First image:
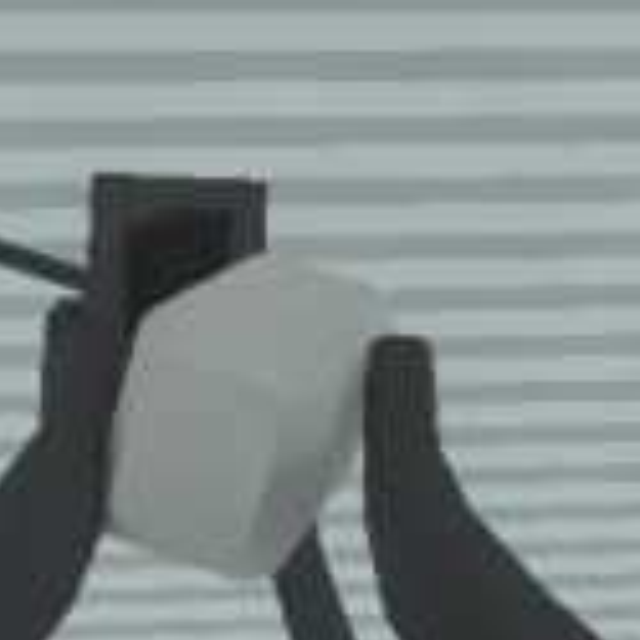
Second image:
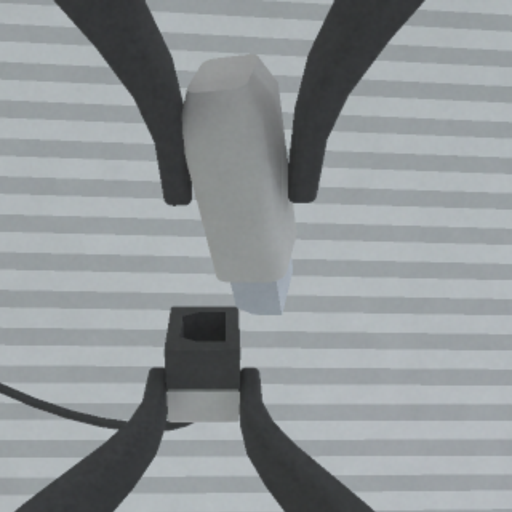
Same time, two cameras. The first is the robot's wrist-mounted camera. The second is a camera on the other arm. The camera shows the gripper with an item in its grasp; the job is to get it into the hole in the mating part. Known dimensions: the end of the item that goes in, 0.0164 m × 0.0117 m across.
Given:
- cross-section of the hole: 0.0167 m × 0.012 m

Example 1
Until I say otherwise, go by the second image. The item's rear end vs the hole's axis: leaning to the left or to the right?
left
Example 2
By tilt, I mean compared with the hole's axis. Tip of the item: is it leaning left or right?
Right.
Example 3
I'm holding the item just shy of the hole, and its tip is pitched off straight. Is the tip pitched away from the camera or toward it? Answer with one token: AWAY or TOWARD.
AWAY
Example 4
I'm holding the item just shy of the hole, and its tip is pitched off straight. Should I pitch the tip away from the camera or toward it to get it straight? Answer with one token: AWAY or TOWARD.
TOWARD
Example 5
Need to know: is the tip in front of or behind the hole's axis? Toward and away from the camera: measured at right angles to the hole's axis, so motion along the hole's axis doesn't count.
in front
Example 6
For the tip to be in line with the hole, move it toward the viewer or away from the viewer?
away
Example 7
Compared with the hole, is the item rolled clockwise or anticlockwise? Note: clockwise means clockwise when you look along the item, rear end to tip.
clockwise
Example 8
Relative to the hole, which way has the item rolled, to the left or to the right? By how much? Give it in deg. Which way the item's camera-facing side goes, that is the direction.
left, 15°
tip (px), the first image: (315, 350)
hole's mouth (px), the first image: (174, 282)
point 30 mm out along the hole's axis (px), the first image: (160, 247)
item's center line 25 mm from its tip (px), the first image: (267, 394)
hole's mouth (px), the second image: (203, 326)
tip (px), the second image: (264, 292)
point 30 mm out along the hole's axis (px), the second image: (201, 216)
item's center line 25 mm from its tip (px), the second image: (247, 203)
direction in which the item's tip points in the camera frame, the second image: [0.19, 0.65, 0.73]
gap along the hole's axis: 13.7 mm
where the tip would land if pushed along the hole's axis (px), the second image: (262, 341)
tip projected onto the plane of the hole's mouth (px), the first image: (312, 360)
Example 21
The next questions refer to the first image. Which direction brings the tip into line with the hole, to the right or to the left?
left
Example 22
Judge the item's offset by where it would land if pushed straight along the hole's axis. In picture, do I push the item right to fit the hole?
No
